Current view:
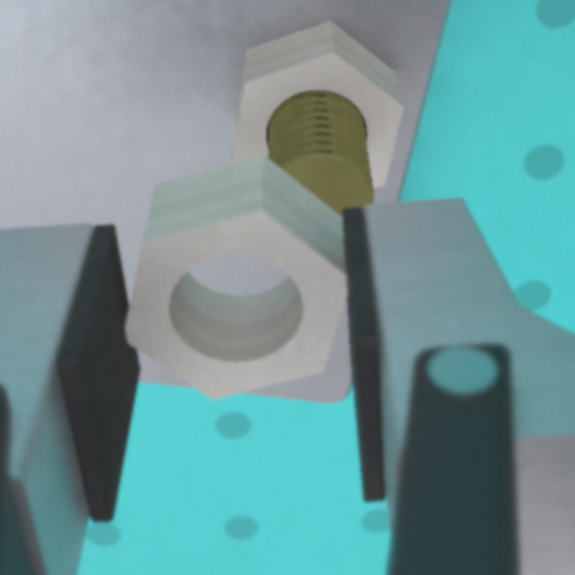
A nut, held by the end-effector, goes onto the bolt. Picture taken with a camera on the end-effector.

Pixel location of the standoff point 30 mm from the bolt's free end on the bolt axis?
(334, 396)
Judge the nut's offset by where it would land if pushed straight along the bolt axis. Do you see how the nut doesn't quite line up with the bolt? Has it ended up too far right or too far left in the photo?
It's ended up too far left.
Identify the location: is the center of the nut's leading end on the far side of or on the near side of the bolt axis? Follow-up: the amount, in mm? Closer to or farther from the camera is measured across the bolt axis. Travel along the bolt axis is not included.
0 mm
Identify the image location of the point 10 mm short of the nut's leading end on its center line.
(236, 308)
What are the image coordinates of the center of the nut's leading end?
(240, 246)
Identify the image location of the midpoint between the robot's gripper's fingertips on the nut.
(237, 290)
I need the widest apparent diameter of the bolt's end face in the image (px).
106 px
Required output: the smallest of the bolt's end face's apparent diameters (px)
89 px
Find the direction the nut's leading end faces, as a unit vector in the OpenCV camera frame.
[-0.05, -0.45, 0.89]
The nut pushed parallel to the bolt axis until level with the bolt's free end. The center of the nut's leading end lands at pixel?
(242, 205)
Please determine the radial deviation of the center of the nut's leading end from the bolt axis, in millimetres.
8 mm
